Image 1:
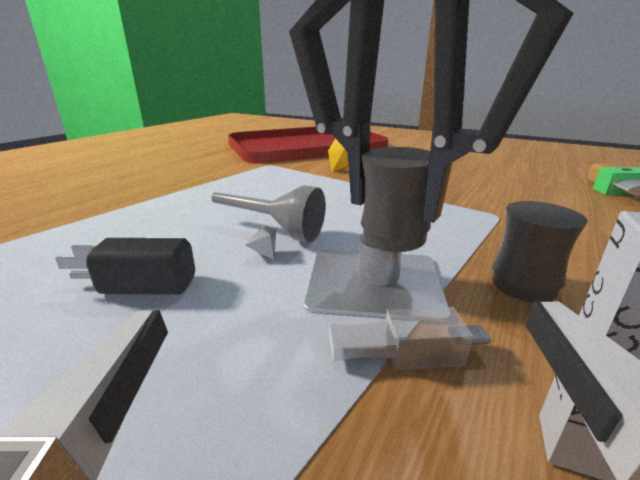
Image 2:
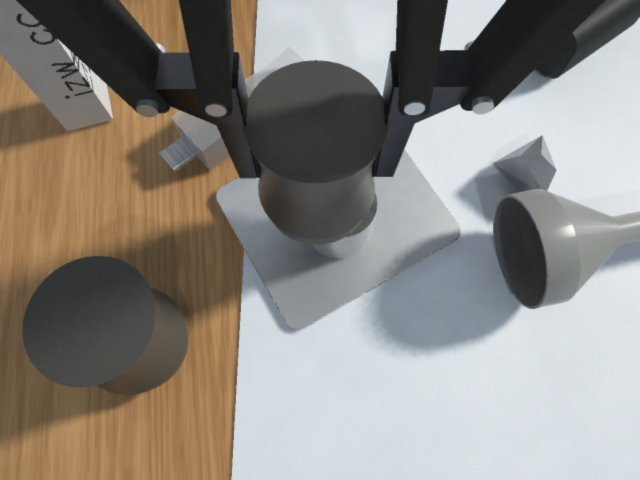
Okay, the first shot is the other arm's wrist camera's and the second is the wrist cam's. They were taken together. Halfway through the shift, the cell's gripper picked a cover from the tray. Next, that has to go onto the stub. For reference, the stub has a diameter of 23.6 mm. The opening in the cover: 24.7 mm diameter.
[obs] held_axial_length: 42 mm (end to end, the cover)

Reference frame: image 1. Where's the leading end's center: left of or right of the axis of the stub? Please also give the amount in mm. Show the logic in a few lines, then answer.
Leading end at [394, 236], stub at [381, 239]
Gap along the axis ≈ 3.7 mm
Pushed straight on, it lands at [393, 243]
Its miss has a component of 12.8 px right
Scale that way ≈ 1.91 px/mm
Offset = 12.8 / 1.91 = 6.7 mm
=> Right, 6.7 mm

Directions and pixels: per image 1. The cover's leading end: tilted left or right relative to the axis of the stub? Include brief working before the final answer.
Leading end at [394, 236]
30 mm back along its center line: [398, 181]
If it were straight, that would be at [400, 181]
The difference has a component of 2.0 px left
At about 2.11 px/mm, that's 2.0 / 2.11 = 0.9 mm
Its top leans asin(0.9 / 30) = 2° that way, so its leading end points right
=> Right

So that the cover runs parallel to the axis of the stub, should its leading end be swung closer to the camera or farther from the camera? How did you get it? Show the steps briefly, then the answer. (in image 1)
If it were straight, the cover would be seen about 64° from end-on
It's seen about 62° from end-on
Its top leans 64 - 62 = 2° closer to the camera, so its leading end points farther from the camera
=> Closer

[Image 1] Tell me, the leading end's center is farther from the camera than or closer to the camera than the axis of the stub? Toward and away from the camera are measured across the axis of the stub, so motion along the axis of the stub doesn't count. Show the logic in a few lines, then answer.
Image 1: leading end at [394, 236], stub at [381, 239]
Image 2: leading end at [316, 197], stub at [340, 202]
Let g be the gap along the axis, d the offset away from image 1's camera, and s the offset to the right in image 1
s ≈ 6.7 mm
In image 1 it looks 1.7 mm out along the axis: 0.9 g + 0.44 d - 0.01 s = 1.7
In image 2 it looks 1.4 mm out along the axis: 0.39 g - 0.81 d - 0.44 s = 1.4
Solving: g = 3.7 mm, d = -3.6 mm
=> Closer
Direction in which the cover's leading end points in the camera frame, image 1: [0.04, 0.88, 0.47]
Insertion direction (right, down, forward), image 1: [0.00, 0.90, 0.44]
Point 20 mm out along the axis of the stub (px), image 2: [342, 175]
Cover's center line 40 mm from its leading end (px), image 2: [315, 124]
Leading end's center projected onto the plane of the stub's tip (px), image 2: [317, 201]
